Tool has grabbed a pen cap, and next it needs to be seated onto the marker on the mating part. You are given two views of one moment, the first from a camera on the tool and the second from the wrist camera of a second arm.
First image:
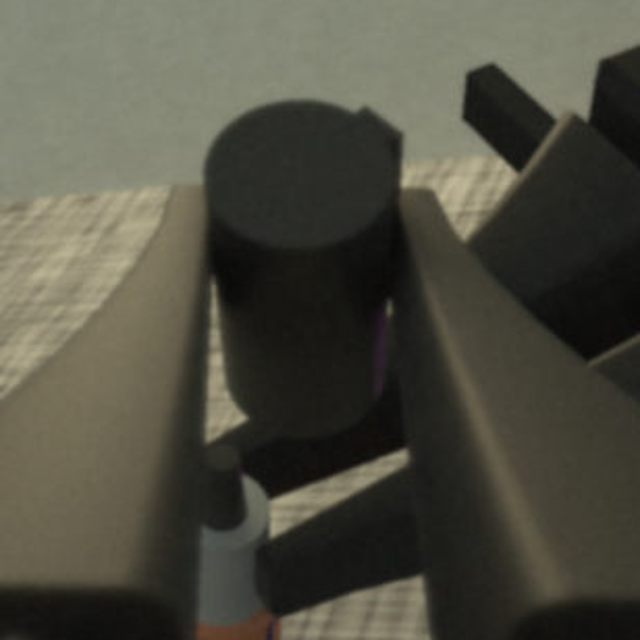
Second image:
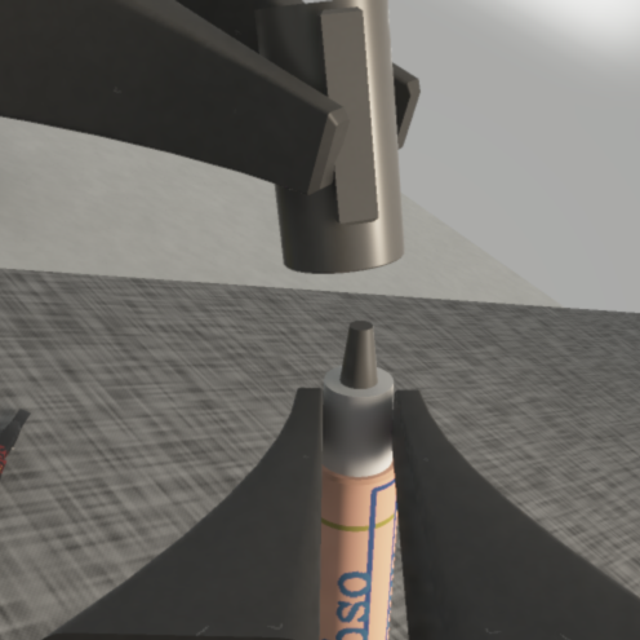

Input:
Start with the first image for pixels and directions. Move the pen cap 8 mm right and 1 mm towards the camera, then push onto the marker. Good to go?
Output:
No. That move goes the wrong way. Tilt the pen cap's back end 3° right and 10° away from the camera, pivoting on its leading end. Move the pen cap 8 mm left and 1 mm towards the camera. Then guide it straight on.
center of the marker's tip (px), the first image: (222, 457)
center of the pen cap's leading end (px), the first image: (304, 368)
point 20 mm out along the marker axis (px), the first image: (223, 334)
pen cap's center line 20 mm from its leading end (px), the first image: (301, 256)
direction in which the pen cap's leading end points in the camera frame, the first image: [0.06, 0.64, 0.77]
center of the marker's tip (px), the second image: (361, 325)
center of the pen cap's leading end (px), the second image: (344, 258)
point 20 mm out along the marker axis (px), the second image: (367, 198)
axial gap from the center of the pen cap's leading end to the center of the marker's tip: 14 mm
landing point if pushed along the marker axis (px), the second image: (341, 348)
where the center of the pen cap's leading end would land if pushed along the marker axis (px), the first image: (299, 451)
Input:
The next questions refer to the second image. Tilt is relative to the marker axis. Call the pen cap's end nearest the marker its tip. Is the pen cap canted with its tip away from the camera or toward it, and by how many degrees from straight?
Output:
Tip toward the camera, 8°
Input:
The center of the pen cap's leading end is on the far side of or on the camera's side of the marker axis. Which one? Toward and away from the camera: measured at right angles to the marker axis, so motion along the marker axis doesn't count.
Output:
camera's side
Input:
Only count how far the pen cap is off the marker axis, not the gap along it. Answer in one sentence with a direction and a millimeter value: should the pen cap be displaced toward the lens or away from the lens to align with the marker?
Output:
It should be displaced 8 mm away from the lens.
